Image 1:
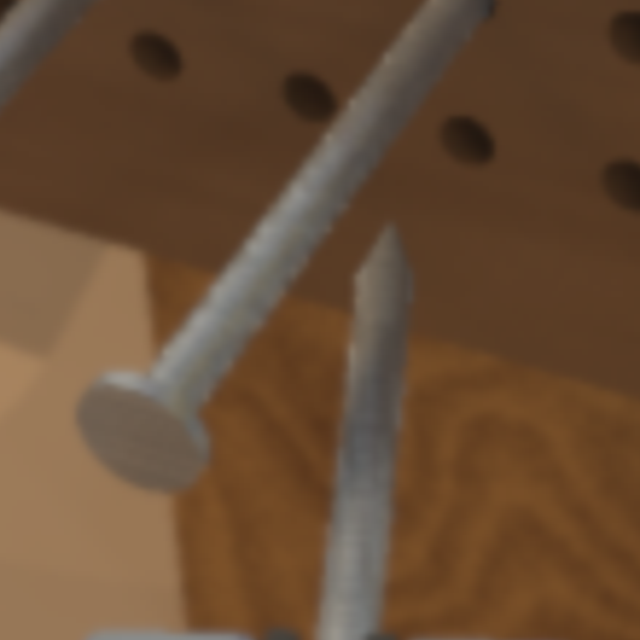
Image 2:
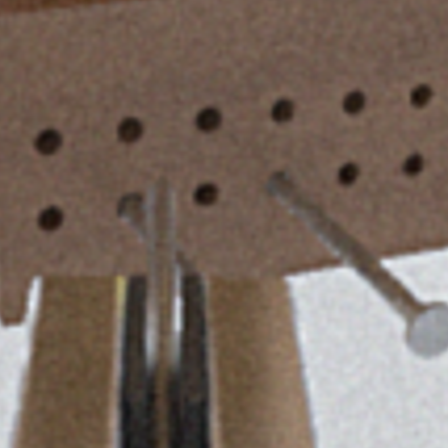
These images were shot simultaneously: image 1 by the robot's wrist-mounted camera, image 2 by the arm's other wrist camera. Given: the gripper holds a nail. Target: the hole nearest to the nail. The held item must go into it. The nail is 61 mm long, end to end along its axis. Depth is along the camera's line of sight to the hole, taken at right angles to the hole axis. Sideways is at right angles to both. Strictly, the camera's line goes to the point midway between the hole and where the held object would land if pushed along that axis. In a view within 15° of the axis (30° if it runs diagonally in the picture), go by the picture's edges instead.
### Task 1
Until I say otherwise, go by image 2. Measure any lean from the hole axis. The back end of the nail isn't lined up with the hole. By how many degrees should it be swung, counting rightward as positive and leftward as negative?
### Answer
+20.9°
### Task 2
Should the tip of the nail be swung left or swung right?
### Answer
It should be swung left.
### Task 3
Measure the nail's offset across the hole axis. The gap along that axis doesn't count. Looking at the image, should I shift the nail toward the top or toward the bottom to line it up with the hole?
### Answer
Shift it toward the top of the image.
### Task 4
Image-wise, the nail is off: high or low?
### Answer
Low
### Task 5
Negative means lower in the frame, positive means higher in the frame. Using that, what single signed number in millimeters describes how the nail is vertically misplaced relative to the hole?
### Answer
-1.7 mm
